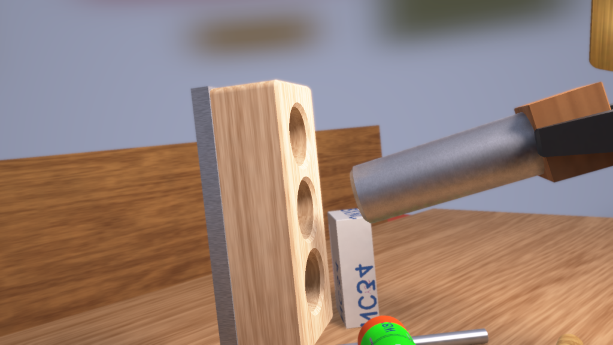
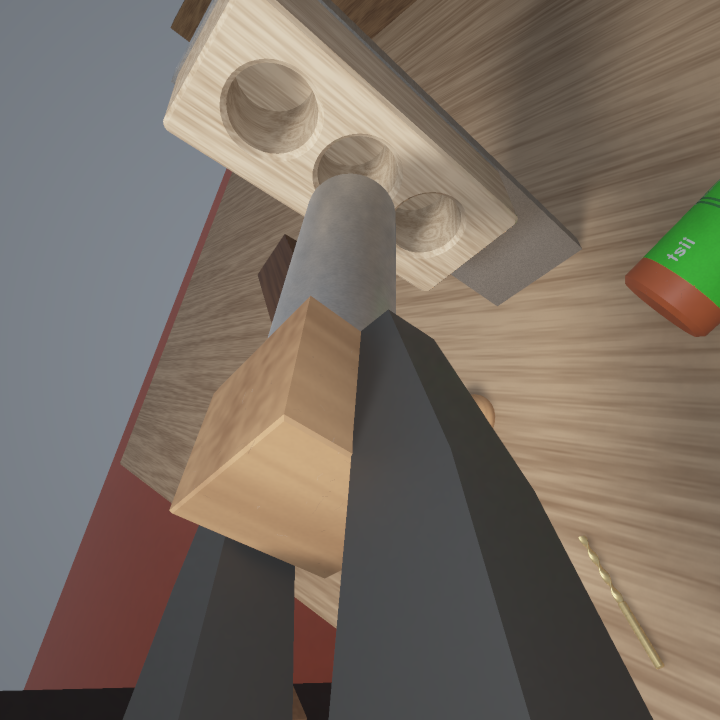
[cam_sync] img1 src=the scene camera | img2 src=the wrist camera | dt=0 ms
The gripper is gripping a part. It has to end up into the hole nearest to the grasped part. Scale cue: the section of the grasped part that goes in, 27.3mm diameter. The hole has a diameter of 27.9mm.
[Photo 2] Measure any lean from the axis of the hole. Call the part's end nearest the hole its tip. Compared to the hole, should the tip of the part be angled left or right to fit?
Left.
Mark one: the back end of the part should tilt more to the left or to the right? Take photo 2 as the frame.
right
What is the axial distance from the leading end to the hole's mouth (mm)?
25
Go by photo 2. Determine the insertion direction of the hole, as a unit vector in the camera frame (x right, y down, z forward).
[-0.07, -0.80, 0.60]
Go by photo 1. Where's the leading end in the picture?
(358, 196)
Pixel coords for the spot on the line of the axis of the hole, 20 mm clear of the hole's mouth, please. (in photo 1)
(349, 207)
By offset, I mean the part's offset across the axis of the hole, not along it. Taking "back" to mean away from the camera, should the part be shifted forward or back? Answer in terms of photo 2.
back
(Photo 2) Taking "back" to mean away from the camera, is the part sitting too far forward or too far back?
too far forward
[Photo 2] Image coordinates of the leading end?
(351, 214)
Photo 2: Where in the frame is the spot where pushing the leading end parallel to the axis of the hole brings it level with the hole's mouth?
(347, 169)
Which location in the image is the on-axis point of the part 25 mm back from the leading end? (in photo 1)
(411, 179)
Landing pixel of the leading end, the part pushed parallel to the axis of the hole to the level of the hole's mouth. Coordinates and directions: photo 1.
(307, 199)
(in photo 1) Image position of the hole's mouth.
(308, 209)
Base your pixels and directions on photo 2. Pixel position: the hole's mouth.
(358, 177)
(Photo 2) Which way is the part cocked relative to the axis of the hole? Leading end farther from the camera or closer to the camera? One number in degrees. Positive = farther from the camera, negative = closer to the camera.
12.3
